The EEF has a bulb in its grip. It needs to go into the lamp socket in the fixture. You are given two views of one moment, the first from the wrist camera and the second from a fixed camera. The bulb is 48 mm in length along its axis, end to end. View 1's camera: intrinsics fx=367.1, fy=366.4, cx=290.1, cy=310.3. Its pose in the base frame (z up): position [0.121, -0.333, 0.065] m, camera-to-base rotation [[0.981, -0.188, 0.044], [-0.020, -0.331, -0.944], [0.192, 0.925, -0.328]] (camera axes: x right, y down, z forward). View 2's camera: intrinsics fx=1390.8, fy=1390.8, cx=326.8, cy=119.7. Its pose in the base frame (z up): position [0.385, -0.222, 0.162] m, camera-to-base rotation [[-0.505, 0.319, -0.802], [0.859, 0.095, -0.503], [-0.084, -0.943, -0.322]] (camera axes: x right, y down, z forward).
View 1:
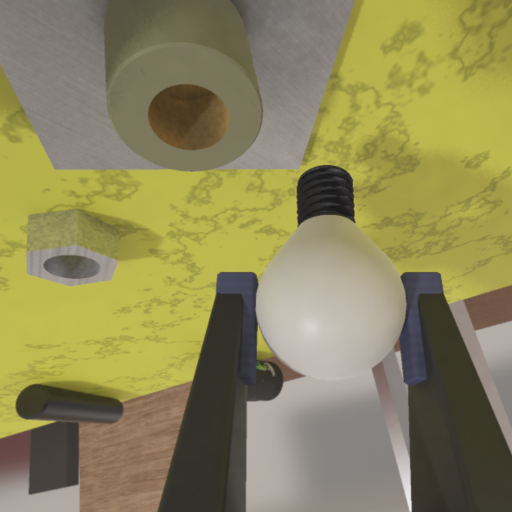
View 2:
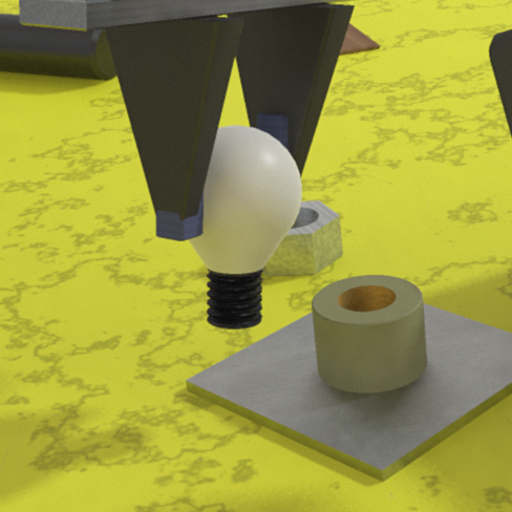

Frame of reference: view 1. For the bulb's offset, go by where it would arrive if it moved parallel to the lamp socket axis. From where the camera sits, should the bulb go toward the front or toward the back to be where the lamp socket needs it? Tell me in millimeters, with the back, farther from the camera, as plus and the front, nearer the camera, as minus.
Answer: -23.8 mm
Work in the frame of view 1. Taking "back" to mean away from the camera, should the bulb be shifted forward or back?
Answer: forward
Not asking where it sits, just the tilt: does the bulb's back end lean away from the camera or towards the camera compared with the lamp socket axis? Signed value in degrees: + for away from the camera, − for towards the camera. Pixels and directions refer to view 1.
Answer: -1
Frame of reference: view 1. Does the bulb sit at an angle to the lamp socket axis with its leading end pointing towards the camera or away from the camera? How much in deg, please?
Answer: 1 deg away
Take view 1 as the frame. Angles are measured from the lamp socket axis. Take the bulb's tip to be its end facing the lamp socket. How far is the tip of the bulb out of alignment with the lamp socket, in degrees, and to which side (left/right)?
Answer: 11 degrees, right
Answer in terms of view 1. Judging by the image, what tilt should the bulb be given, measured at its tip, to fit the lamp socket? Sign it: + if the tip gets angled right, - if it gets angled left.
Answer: -11°
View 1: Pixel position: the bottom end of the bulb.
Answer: (324, 183)
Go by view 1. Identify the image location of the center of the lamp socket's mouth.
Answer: (189, 120)
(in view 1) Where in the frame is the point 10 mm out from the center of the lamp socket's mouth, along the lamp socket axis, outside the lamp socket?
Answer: (195, 162)
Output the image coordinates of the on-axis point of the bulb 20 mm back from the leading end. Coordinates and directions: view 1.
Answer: (327, 255)
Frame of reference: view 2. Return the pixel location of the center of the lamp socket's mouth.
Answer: (366, 298)
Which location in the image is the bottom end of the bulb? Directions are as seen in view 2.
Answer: (234, 321)
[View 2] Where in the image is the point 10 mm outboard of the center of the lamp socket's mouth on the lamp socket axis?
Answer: (363, 262)
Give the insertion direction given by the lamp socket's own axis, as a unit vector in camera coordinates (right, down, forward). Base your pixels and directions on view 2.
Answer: [0.08, 0.94, 0.32]
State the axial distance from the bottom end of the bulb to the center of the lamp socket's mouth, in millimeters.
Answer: 2.6
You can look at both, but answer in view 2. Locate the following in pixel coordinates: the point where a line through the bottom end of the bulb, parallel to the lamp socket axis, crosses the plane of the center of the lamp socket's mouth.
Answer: (235, 330)
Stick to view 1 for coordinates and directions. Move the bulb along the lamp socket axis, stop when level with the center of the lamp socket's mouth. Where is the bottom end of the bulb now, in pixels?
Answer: (322, 174)
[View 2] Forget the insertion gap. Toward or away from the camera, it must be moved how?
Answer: Away from the camera
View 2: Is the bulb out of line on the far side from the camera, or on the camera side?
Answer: On the camera side, 10.1 mm.
